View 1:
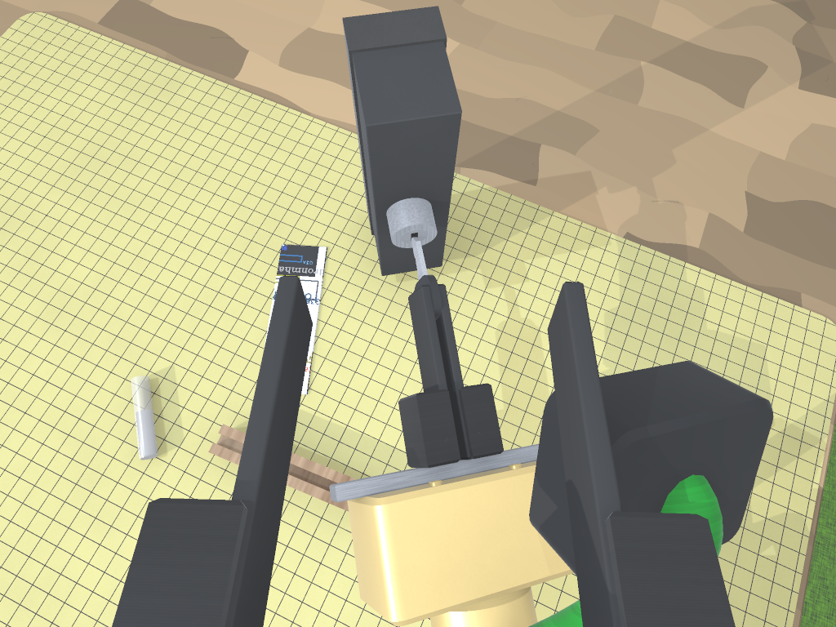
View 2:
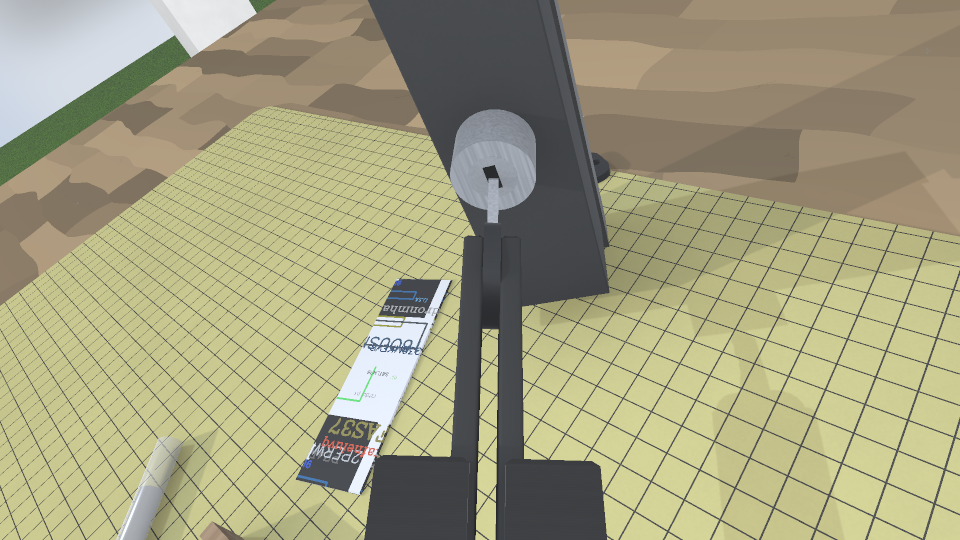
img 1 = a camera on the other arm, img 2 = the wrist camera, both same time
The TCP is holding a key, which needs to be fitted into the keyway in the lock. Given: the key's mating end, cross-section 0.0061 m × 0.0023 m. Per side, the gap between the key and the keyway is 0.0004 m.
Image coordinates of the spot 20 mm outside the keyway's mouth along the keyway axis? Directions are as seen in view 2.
(488, 235)
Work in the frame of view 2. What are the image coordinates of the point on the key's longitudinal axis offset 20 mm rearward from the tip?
(492, 242)
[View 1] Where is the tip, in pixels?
(414, 238)
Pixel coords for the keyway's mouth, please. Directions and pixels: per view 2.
(492, 177)
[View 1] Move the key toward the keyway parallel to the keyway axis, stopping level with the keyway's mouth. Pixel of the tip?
(414, 237)
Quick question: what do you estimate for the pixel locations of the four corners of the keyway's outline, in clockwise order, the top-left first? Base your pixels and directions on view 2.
(482, 167), (494, 164), (503, 187), (491, 189)
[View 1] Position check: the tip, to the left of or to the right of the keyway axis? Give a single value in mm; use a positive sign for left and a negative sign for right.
0.1
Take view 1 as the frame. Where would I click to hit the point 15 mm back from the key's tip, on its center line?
(421, 269)
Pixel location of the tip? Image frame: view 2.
(493, 180)
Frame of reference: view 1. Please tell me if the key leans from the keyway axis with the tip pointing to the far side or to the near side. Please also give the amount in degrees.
3.8 degrees to the near side
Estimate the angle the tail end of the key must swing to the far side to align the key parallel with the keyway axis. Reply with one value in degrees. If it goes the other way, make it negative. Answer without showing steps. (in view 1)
-3.8
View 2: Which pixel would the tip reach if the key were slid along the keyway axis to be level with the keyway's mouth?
(493, 180)
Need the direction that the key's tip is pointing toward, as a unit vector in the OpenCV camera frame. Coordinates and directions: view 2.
[0.03, -0.77, 0.64]
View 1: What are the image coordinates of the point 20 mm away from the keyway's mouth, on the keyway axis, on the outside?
(422, 277)
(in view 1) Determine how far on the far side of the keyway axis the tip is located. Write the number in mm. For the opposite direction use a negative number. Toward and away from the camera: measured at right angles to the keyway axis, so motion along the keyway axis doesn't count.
0.8
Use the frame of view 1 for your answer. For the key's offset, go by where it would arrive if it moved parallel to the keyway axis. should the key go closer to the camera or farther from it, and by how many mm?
closer to the camera, 0.8 mm
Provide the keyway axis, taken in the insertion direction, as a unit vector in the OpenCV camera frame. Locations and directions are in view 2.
[0.06, -0.73, 0.68]
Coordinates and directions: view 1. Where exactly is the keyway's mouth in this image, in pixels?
(414, 236)
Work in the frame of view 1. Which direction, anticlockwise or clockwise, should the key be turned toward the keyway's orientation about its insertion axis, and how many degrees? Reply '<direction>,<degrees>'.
anticlockwise,18.5
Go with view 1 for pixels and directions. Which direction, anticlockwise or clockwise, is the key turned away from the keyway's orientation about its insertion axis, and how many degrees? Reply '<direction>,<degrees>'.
clockwise,18.5
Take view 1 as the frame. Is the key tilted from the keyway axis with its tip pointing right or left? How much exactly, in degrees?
0.4 degrees left
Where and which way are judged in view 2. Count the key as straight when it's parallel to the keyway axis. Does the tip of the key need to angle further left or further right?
Further right
